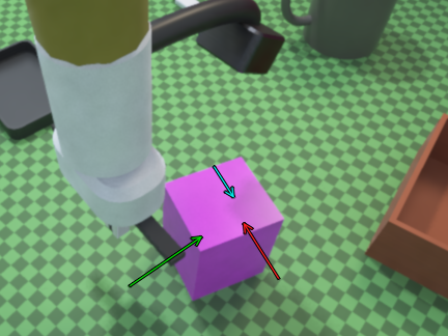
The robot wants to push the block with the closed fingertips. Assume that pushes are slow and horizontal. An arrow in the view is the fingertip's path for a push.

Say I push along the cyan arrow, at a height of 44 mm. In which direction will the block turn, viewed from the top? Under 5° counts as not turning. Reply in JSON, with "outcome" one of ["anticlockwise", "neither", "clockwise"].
{"outcome": "clockwise"}
